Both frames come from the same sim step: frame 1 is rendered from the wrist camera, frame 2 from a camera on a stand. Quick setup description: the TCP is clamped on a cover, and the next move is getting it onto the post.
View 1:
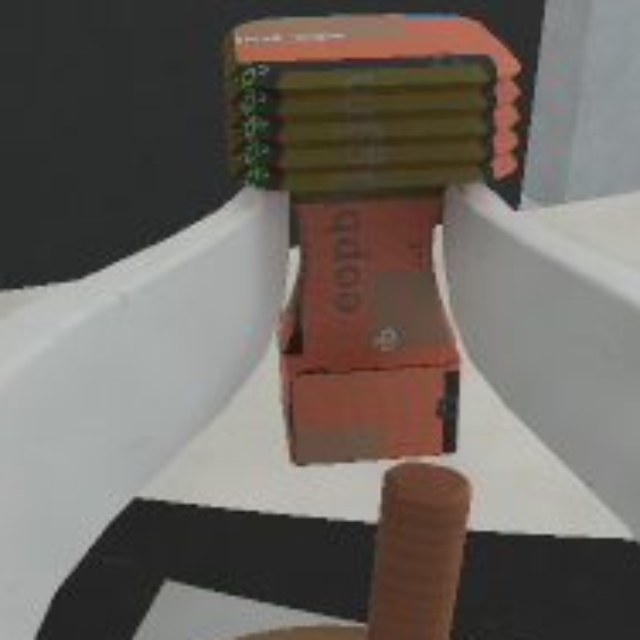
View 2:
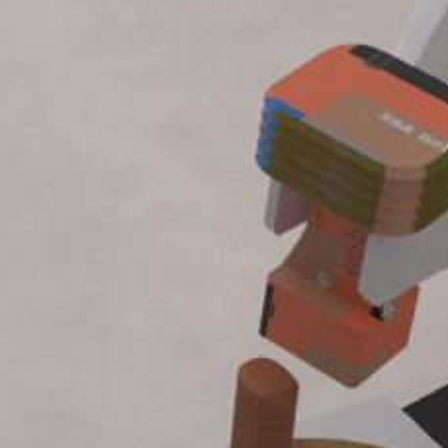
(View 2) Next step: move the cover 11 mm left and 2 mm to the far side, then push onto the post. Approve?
Not yet. Swing the cover's upper end 3° left and 4° to the far side, pivoting on its lower end. Twist it 20° clockwise, as seen from its upper end. Then make that move, and slide it straight on.
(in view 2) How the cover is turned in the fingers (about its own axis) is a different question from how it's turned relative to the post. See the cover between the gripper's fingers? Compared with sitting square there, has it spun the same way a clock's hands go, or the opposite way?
It has spun the opposite way to a clock's hands, by 8°.
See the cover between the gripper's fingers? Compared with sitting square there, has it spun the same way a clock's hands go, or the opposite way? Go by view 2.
It has spun the opposite way to a clock's hands, by 8°.
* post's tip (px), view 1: [428, 477]
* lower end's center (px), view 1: [366, 424]
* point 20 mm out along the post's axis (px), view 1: [443, 357]
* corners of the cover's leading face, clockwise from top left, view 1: [280, 396], [433, 385], [459, 454], [290, 468]
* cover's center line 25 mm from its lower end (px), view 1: [366, 254]
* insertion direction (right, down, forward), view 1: [-0.08, 0.93, 0.35]
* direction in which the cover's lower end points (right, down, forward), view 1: [0.00, 0.94, 0.33]
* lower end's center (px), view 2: [332, 338]
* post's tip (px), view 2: [268, 374]
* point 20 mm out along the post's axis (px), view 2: [278, 286]
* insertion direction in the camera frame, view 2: [-0.03, 0.81, 0.59]
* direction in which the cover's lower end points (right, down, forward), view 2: [-0.07, 0.76, 0.65]
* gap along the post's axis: 12 mm
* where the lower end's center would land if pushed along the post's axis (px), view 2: [326, 389]
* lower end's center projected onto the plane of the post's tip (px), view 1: [359, 494]
